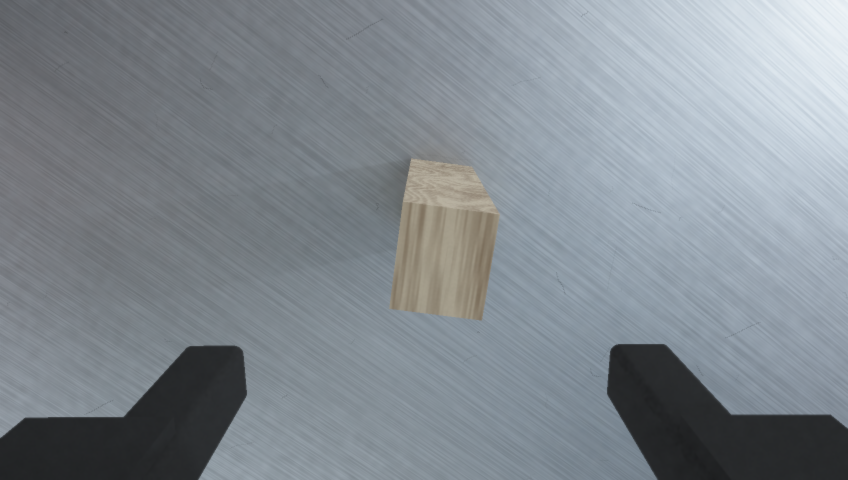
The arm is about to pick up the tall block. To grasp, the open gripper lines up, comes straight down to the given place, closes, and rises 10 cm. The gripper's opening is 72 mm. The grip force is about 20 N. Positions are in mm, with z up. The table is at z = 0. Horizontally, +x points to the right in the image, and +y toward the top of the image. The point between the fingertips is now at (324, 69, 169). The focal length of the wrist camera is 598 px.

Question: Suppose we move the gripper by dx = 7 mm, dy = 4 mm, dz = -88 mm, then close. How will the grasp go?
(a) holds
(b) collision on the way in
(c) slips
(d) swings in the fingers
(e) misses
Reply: a

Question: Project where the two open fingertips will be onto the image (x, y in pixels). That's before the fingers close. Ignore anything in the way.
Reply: (340, 242) and (551, 241)
